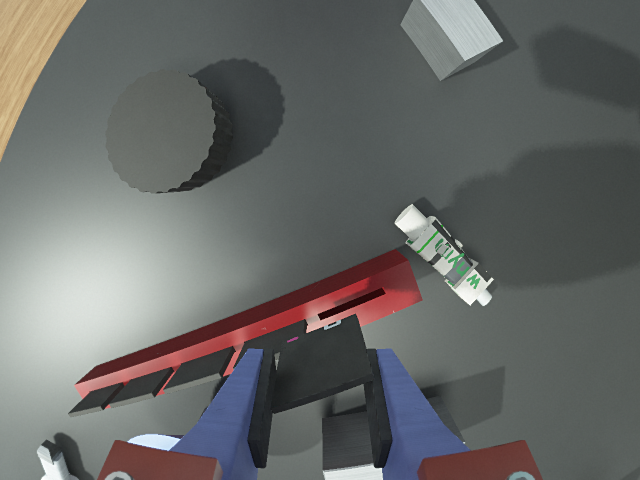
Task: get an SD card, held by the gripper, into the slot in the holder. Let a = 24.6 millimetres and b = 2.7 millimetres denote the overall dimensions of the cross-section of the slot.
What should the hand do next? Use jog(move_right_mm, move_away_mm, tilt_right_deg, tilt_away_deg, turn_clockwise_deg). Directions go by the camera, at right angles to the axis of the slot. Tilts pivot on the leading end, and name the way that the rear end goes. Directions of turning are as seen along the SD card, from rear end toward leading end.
jog(11.2, -0.8, 0, -2, 0)

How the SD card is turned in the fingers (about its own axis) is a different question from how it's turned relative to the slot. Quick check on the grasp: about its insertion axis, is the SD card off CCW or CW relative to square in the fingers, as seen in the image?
CCW

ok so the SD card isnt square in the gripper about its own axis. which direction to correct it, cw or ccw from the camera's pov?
cw

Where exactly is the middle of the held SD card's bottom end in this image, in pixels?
(319, 331)

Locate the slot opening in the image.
(351, 304)

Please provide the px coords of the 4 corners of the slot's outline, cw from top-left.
(317, 314), (383, 287), (385, 293), (320, 320)

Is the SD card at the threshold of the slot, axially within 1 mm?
No

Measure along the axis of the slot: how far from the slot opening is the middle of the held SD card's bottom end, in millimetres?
18 mm

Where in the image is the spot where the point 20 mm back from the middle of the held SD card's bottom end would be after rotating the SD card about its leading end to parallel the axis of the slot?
(319, 364)

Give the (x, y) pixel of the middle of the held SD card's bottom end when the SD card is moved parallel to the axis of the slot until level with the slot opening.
(319, 310)
